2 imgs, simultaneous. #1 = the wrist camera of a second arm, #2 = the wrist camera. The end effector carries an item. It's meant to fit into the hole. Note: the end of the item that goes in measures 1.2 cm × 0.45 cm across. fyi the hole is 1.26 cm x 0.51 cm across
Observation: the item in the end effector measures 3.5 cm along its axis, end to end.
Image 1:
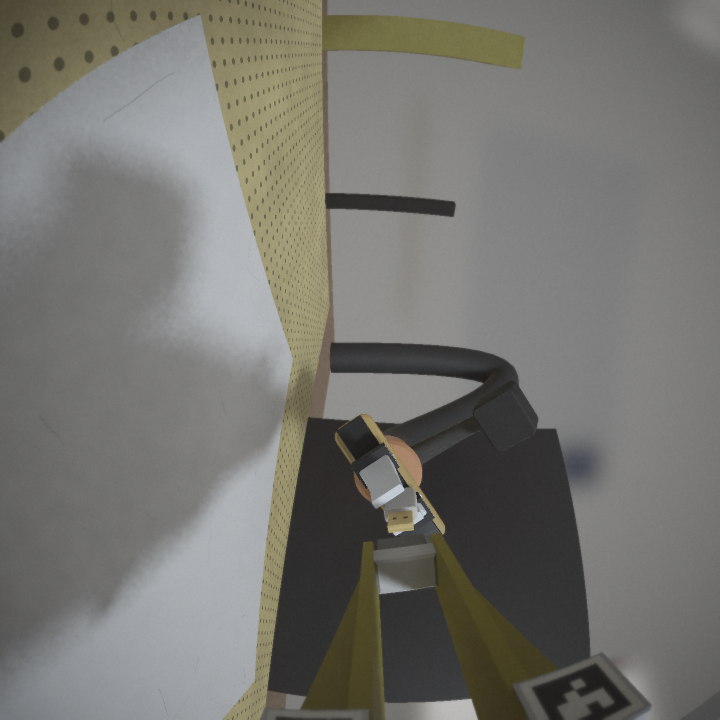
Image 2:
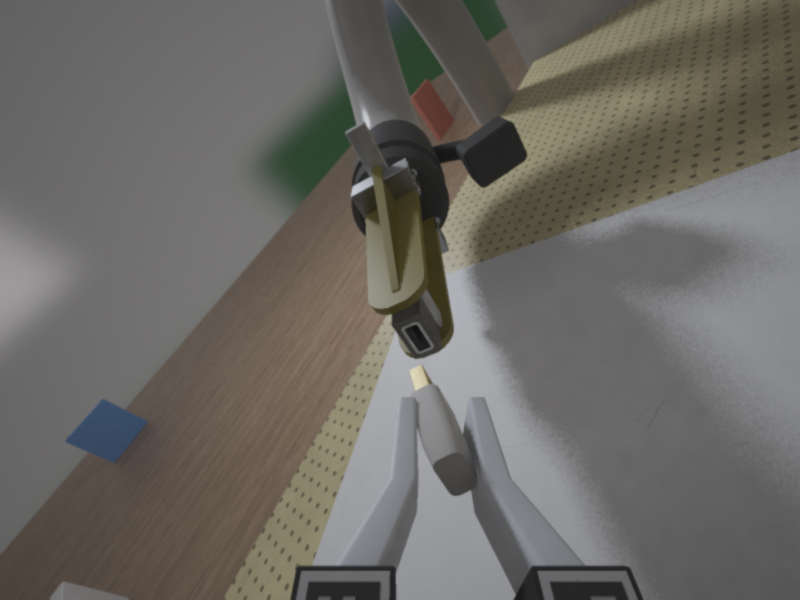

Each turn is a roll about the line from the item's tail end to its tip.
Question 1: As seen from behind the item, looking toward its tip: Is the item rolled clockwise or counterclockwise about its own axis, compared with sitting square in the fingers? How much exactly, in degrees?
Counterclockwise, 26.4°

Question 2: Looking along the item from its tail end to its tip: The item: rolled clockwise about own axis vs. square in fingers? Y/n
No

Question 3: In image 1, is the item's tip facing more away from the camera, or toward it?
Toward
